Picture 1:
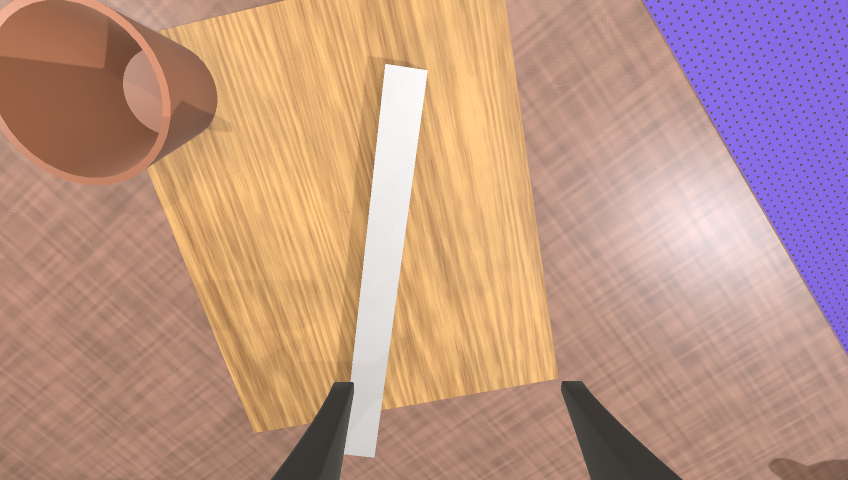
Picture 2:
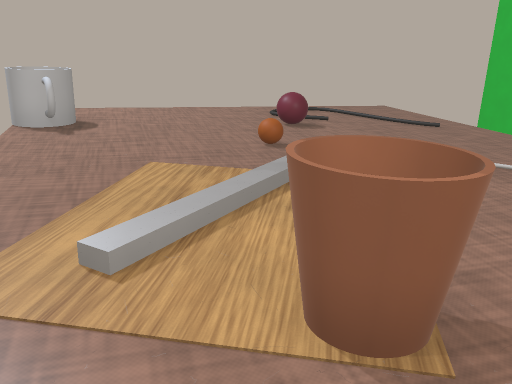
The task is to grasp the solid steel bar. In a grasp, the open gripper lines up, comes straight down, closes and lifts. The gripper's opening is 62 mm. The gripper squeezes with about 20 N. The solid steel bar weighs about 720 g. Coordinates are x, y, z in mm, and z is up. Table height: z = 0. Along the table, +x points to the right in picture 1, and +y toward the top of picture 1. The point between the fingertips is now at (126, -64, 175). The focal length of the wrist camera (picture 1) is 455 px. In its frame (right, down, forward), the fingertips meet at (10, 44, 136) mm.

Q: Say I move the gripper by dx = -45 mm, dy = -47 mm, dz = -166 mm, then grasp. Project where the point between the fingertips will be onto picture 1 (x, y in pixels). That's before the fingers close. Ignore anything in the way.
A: (372, 292)

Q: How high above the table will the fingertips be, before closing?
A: 9 mm

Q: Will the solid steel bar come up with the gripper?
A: Yes.

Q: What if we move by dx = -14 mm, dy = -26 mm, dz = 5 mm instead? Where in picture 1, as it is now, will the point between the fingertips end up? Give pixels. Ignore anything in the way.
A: (412, 468)

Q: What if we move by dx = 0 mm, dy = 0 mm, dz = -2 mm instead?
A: (457, 381)

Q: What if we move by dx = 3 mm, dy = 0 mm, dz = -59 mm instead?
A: (453, 298)

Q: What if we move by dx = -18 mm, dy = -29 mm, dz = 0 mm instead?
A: (399, 462)
